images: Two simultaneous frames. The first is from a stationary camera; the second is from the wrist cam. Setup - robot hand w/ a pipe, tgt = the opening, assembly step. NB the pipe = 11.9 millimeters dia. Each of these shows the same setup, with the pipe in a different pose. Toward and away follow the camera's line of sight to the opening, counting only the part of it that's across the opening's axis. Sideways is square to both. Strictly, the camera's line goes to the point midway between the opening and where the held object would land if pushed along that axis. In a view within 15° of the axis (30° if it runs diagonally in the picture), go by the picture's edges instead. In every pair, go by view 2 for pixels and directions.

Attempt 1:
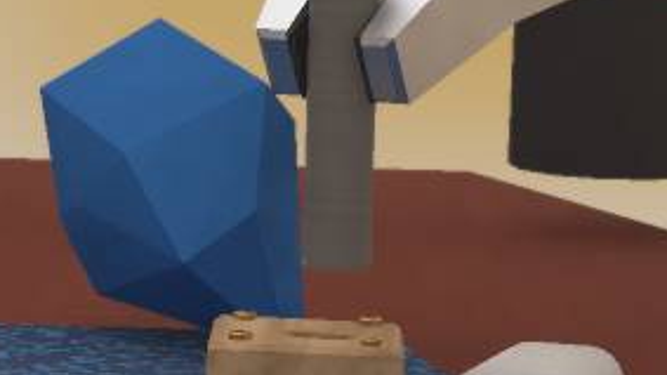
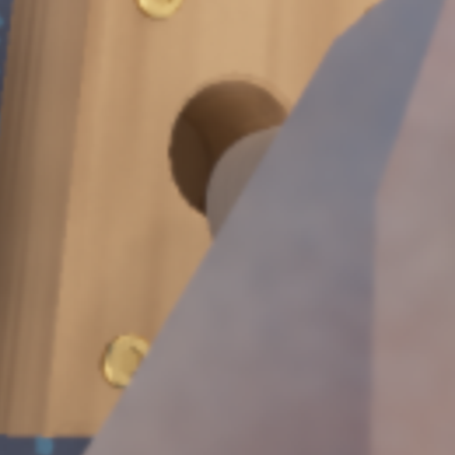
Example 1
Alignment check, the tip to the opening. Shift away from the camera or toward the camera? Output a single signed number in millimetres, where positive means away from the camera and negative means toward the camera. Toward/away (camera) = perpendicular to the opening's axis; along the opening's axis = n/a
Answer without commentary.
+3.3

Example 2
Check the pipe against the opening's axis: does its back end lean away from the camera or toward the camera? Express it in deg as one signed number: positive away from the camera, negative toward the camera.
+1.5

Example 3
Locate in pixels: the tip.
[273, 205]

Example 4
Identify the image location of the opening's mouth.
[237, 150]

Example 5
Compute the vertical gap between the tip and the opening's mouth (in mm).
11.4 mm

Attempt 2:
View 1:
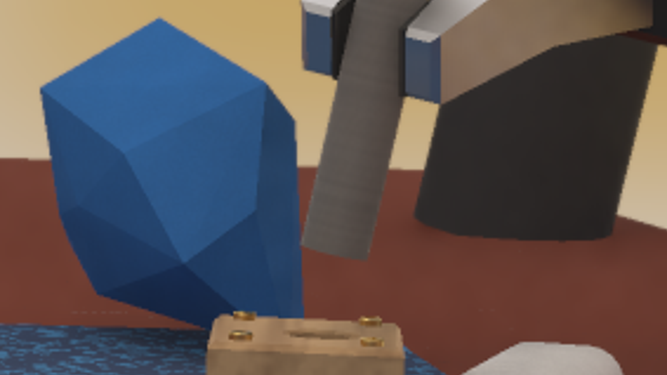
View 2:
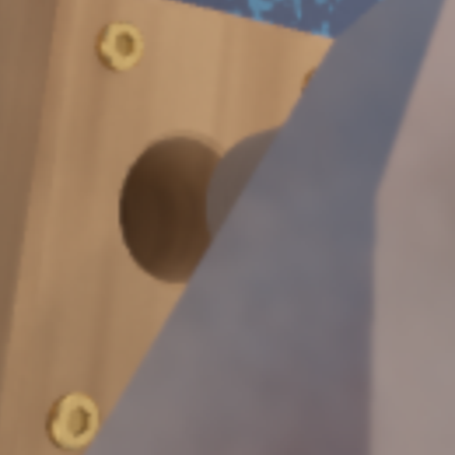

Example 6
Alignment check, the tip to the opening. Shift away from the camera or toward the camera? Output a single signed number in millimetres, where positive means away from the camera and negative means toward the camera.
+1.7

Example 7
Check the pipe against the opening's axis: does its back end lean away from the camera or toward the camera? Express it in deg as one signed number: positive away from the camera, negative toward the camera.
-9.7

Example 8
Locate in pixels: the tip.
[273, 205]

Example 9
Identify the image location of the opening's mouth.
[184, 208]

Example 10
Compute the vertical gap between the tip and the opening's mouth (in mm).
14.3 mm

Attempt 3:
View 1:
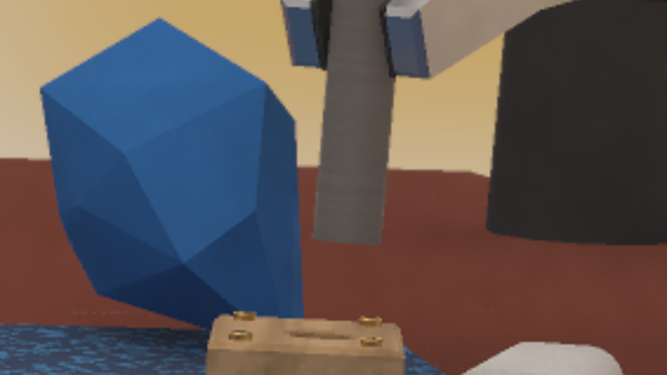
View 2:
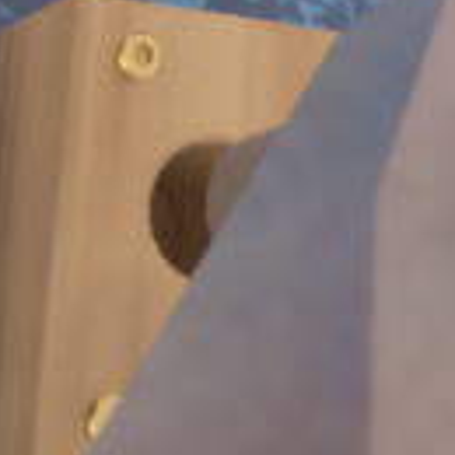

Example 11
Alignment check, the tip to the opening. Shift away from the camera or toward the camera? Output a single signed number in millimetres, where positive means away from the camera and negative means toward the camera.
+4.0

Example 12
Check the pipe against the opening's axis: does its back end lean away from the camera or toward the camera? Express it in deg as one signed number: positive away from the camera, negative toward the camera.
-2.4

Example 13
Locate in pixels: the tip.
[273, 205]

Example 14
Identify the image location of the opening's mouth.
[215, 210]

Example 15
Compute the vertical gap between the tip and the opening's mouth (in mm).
16.2 mm

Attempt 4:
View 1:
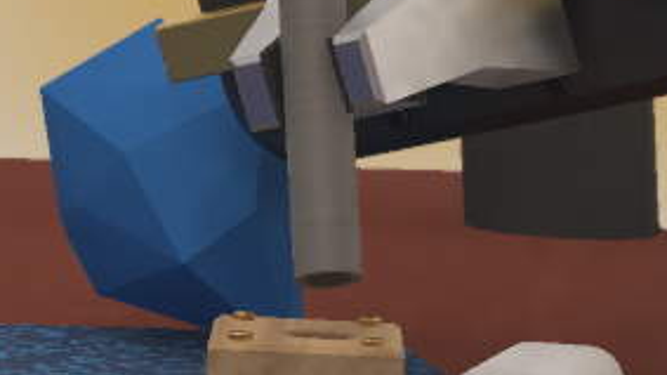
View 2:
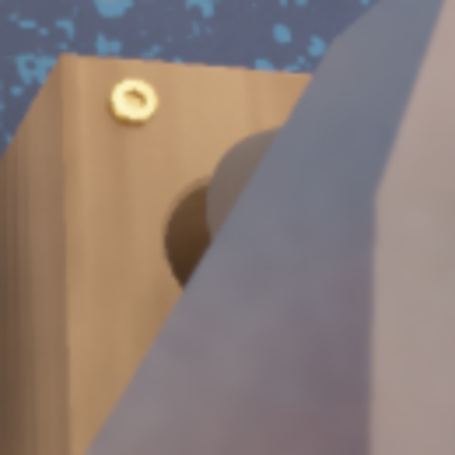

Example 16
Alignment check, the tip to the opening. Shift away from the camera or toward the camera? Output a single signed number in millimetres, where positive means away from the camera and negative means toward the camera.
+1.5

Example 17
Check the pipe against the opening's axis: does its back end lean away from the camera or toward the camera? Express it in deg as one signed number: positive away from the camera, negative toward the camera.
-12.4

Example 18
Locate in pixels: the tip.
[273, 205]

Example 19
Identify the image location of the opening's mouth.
[238, 244]

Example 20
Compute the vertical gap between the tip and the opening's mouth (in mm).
9.4 mm

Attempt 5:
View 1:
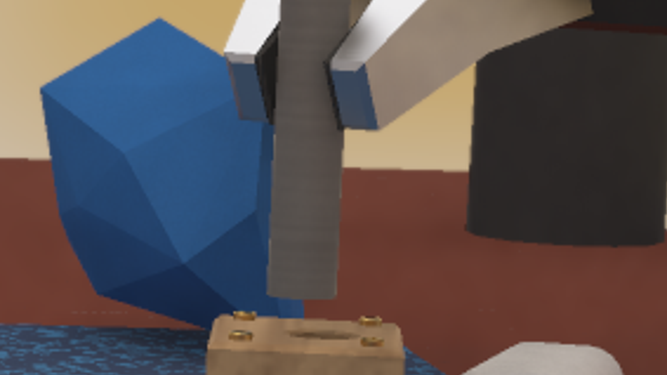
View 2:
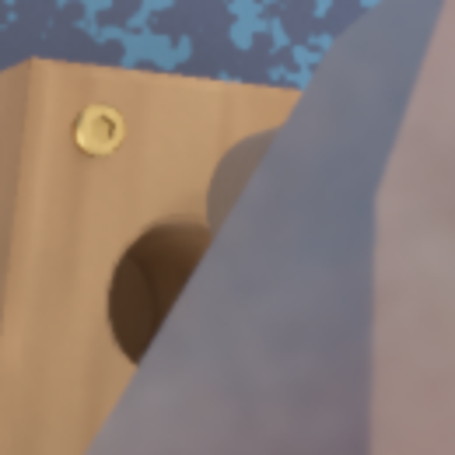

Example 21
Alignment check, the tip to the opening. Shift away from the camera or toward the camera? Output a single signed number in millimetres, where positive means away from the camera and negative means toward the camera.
-5.2

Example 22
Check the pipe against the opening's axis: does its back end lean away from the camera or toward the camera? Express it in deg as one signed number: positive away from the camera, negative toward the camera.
0.0

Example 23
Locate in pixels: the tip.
[273, 205]

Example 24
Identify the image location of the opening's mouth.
[183, 298]

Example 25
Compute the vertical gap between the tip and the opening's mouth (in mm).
7.3 mm
